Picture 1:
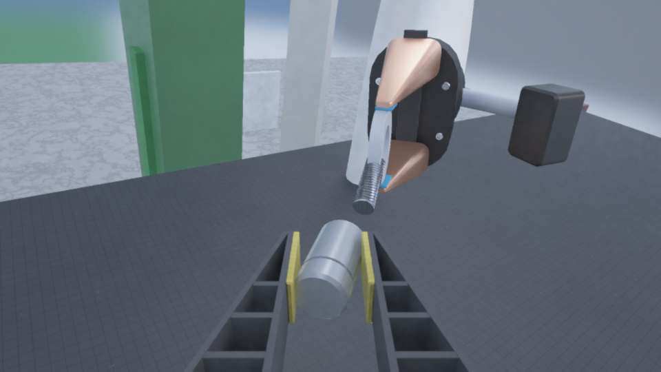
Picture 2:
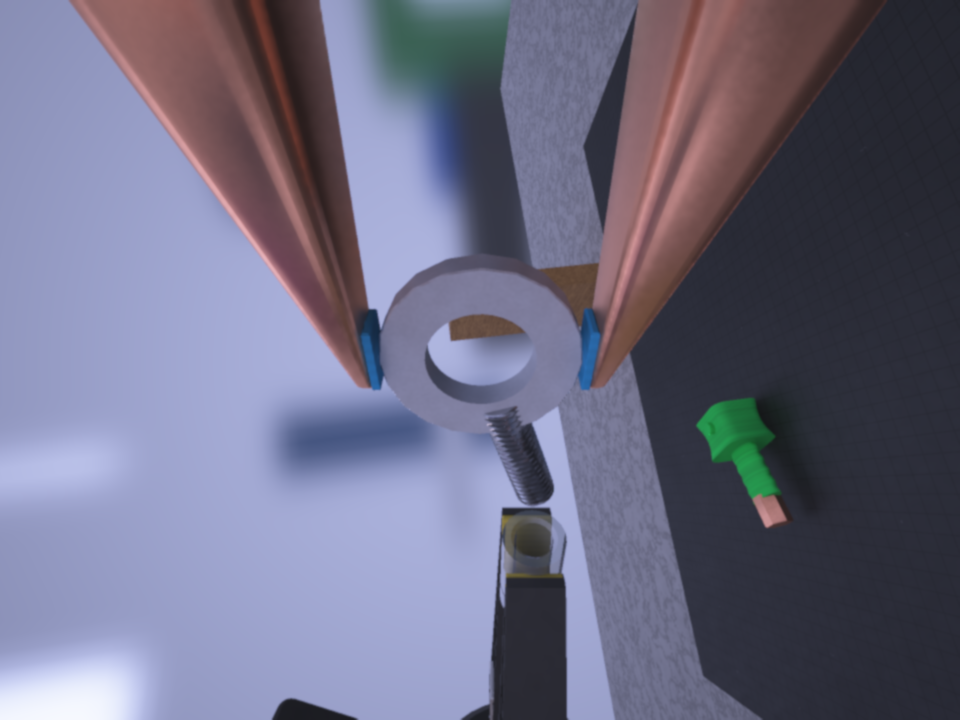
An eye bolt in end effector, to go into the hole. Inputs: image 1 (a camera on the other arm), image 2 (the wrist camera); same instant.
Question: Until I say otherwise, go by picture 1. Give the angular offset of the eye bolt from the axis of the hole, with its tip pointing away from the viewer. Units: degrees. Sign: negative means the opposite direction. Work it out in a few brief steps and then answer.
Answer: Tip at [363, 207]
50 mm back along its center line: [382, 139]
If it were straight, that would be at [380, 164]
The difference has a component of 25.6 px toward the viewer
At about 1.74 px/mm, that's 25.6 / 1.74 = 14.7 mm
Its rear end leans asin(14.7 / 50) = 17° that way, so its tip points away from the viewer
Answer: +17
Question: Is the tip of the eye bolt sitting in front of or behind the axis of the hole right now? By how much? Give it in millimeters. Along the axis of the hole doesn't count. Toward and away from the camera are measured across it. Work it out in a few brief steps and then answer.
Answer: Picture 1: tip at [363, 207], hole at [342, 240]
Picture 2: tip at [535, 490], hole at [534, 537]
Let g be the gap along the axis, d the offset away from picture 1's camera, and s the offset to the right in picture 1
s ≈ 2.8 mm
In picture 1 it looks 16.6 mm out along the axis: 0.59 g - 0.81 d + 0.01 s = 16.6
In picture 2 it looks 11.0 mm out along the axis: 0.56 g + 0.38 d - 0.74 s = 11.0
Solving: g = 24.9 mm, d = -2.3 mm
Answer: 2.3 mm in front
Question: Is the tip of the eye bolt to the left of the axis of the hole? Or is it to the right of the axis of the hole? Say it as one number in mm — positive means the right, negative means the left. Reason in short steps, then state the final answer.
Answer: Tip at [363, 207], hole at [342, 240]
Gap along the axis ≈ 24.7 mm
Pushed straight in, it lands at [351, 238]
Its miss has a component of 7.3 px to the right
Scale that way ≈ 2.64 px/mm
Offset = 7.3 / 2.64 = 2.8 mm
Answer: +2.8
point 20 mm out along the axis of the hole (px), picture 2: [538, 491]
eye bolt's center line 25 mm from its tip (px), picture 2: [508, 421]
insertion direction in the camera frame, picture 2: [0.01, 0.81, 0.59]
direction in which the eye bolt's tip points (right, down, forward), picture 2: [0.31, 0.76, 0.57]
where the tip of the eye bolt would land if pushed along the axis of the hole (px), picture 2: [530, 547]
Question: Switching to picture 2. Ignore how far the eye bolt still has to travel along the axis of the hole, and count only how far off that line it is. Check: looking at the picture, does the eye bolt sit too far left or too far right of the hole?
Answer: Too far left
